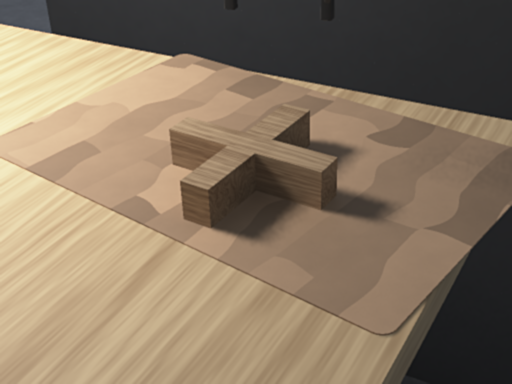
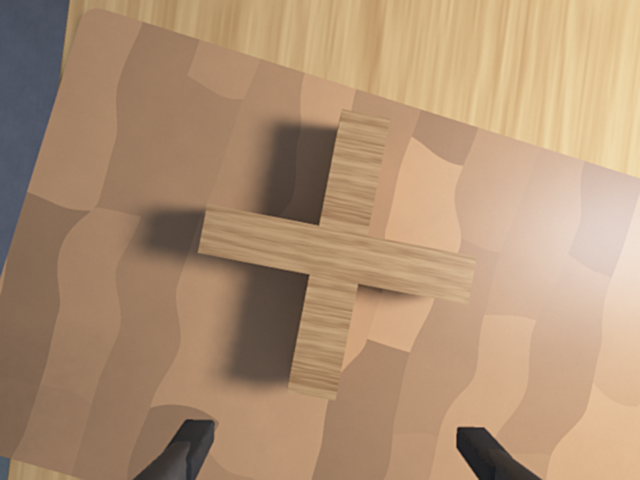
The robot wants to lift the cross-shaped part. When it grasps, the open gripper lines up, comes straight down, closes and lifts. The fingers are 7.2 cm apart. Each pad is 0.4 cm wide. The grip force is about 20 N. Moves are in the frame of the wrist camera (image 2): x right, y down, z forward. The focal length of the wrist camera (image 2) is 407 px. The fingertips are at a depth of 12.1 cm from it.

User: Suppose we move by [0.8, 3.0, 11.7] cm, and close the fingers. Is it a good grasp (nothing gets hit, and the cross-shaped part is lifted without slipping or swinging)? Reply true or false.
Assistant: false

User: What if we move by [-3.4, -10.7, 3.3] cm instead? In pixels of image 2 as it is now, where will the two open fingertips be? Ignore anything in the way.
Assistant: [147, 106] and [337, 115]

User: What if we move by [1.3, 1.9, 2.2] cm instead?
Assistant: [268, 455] and [472, 460]
